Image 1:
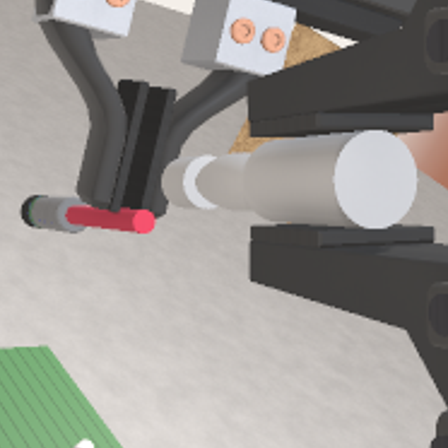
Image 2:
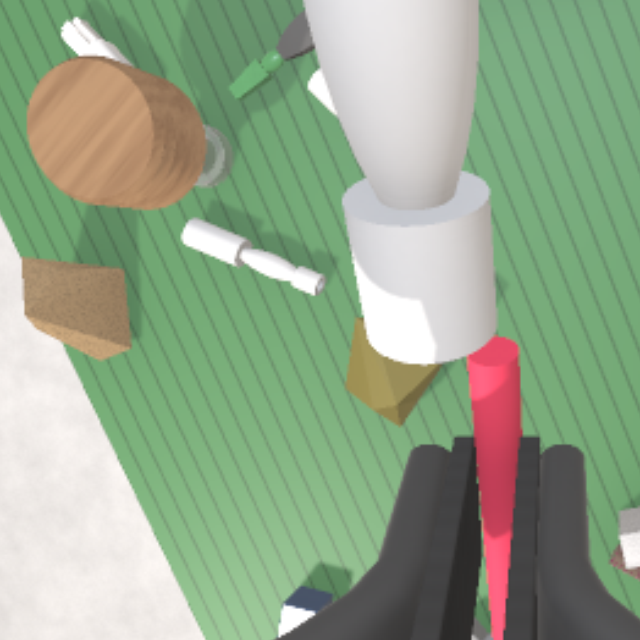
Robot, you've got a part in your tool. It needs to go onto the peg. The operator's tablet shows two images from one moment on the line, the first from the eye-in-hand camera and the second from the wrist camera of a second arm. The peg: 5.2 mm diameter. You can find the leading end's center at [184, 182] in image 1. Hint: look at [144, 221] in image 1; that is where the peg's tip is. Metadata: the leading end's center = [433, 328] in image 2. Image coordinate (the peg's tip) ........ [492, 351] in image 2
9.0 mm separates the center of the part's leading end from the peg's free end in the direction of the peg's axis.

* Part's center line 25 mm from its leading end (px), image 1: [238, 181]
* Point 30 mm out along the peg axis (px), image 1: [202, 227]
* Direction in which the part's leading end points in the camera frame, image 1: [-0.36, -0.02, 0.93]
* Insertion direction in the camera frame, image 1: [-0.36, -0.02, 0.93]
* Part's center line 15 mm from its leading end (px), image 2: [411, 150]
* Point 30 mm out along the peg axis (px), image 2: [471, 27]
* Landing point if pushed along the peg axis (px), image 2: [443, 412]
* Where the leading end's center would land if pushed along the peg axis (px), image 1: [167, 182]
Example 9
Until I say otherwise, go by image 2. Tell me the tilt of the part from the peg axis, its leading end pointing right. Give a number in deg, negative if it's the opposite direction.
0.0
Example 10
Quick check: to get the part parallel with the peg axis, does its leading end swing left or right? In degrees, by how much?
0.0°
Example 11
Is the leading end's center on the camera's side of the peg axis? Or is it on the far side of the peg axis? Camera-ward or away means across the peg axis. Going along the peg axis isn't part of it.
Camera's side
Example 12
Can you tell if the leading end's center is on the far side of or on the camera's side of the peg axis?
Camera's side
